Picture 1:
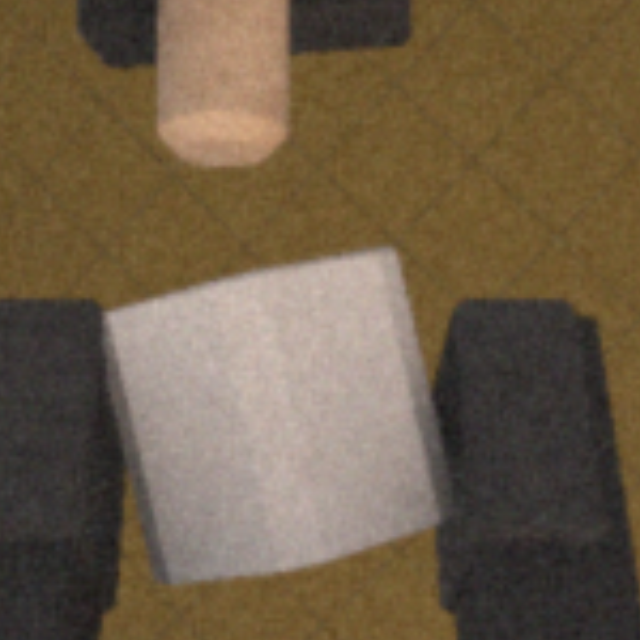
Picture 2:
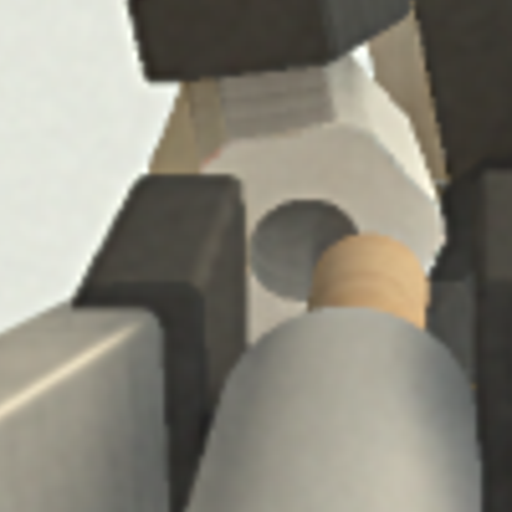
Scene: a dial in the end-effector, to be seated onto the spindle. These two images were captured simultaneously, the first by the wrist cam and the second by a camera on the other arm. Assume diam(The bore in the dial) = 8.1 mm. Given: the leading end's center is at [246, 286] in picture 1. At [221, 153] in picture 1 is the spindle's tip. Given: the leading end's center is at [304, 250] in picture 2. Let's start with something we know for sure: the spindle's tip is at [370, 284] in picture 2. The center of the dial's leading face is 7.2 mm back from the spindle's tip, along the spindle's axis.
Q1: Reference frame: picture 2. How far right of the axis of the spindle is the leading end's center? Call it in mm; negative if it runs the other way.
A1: -4.9

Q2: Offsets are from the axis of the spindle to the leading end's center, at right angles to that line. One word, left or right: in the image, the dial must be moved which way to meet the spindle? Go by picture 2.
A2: right

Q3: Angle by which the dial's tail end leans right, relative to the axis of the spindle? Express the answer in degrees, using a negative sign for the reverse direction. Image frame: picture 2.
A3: -12

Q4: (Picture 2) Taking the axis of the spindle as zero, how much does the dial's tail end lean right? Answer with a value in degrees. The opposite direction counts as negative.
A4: -12

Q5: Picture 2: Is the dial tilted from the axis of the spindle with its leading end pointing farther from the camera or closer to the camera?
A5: Farther

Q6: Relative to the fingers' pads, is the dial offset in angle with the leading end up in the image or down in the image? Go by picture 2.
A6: Down
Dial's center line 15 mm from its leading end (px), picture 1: [301, 519]
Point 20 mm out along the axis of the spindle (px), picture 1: [219, 490]
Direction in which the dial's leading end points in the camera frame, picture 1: [-0.23, -0.97, 0.02]
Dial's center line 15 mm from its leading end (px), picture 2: [282, 161]
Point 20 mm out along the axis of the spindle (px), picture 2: [380, 212]
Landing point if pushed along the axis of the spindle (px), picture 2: [298, 277]
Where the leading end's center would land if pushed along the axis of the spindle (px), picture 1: [247, 176]

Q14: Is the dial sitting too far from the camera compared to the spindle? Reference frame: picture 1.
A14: Yes
